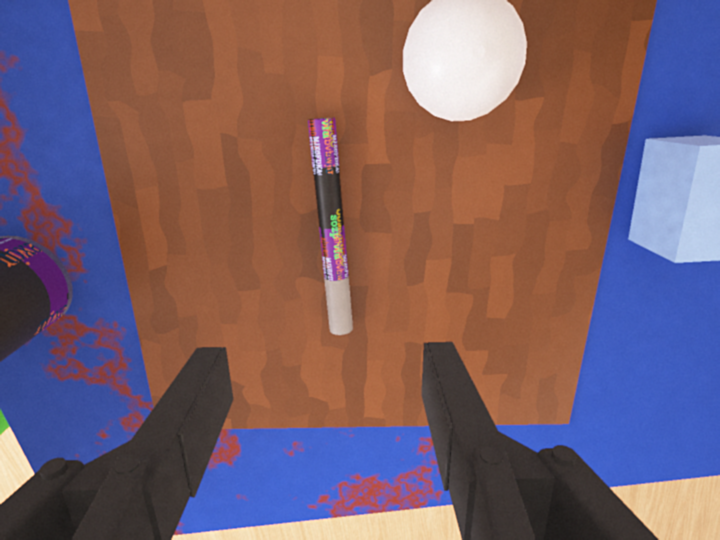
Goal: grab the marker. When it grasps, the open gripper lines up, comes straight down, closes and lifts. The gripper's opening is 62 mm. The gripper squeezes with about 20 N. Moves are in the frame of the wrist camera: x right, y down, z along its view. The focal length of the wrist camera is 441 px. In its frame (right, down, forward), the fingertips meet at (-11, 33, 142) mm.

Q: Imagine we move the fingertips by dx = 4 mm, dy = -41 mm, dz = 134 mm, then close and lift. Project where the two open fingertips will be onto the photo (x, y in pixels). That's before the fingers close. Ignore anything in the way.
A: (299, 257) and (398, 255)

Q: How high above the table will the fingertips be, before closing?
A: 21 mm

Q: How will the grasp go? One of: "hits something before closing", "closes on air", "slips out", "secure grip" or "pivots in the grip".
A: closes on air
